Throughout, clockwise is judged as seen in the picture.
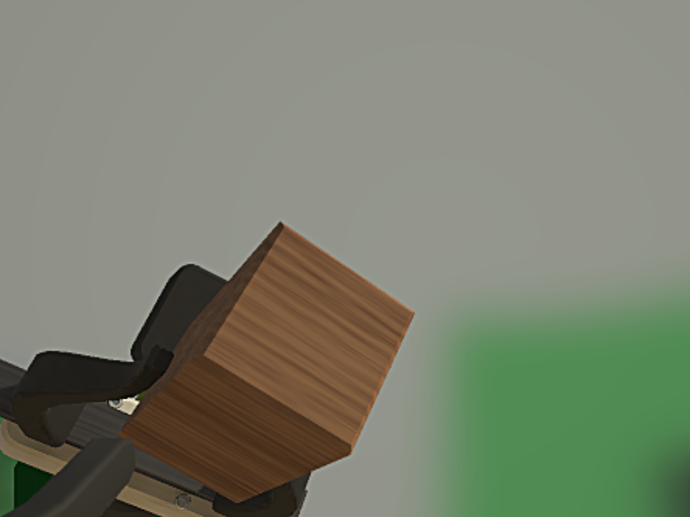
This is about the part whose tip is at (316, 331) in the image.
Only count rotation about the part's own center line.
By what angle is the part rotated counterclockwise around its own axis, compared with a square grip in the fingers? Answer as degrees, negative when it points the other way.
-7
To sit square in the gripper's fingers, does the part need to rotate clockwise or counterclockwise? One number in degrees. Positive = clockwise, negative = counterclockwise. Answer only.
-7
